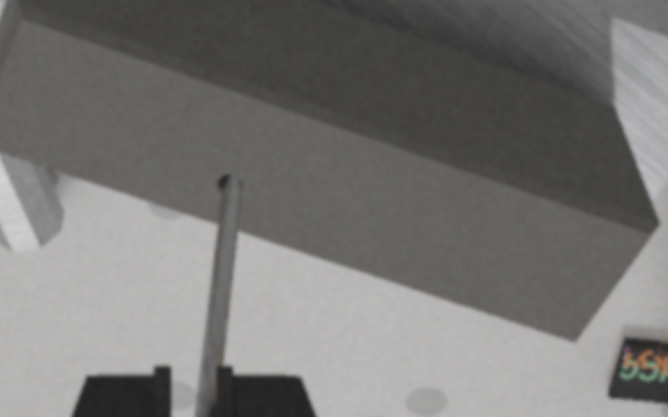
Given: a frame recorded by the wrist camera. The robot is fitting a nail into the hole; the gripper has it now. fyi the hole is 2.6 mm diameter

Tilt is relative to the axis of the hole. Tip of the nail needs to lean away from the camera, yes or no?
Yes

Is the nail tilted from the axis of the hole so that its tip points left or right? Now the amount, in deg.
Right, 5°

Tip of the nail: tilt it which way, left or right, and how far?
5° to the left

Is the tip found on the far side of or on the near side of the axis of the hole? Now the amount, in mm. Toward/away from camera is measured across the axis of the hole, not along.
Near side, 9.6 mm

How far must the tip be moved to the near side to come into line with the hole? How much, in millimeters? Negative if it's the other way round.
-9.6
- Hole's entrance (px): [229, 184]
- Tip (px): [234, 169]
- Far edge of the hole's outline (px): [229, 193]
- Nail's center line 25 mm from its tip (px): [207, 401]
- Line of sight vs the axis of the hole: 41°
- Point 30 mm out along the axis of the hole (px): [226, 408]
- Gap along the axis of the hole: 8.8 mm
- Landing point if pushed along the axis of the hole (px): [235, 115]
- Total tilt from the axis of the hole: 13°
